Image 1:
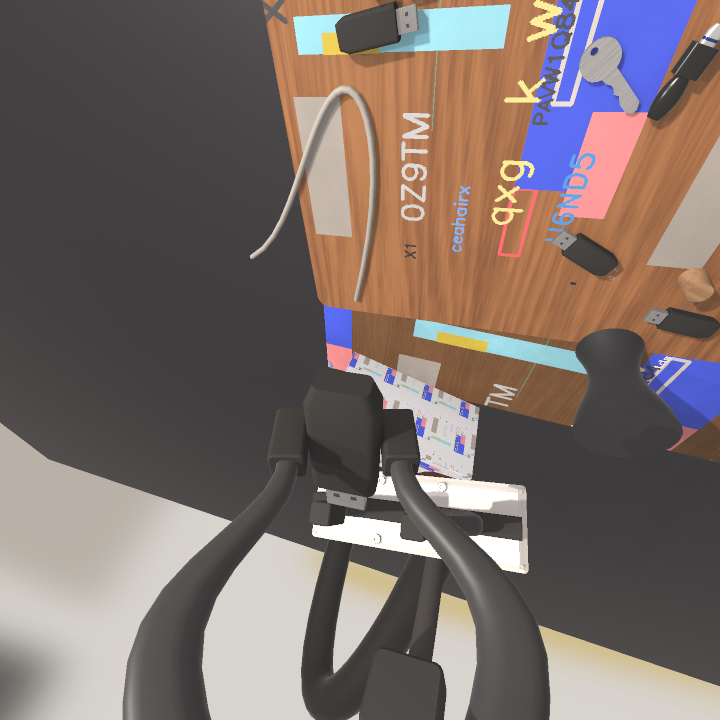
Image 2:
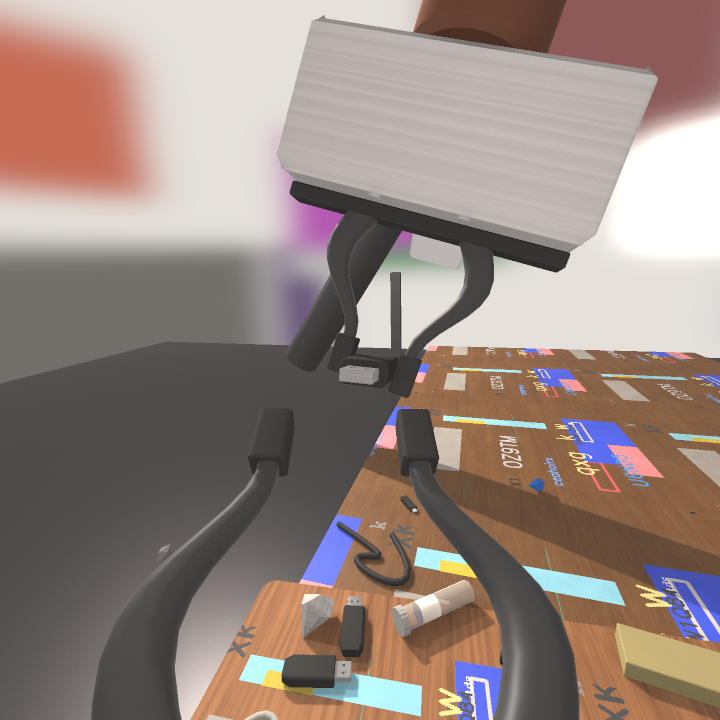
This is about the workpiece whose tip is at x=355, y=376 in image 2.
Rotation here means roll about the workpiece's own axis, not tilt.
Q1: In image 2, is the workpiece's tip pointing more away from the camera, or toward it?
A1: toward

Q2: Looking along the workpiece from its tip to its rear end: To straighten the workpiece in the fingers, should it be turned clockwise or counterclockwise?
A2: clockwise

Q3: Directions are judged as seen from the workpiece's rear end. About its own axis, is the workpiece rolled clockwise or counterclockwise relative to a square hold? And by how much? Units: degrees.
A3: 14 deg clockwise

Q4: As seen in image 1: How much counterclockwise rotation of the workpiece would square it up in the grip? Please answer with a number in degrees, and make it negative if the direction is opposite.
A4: 14
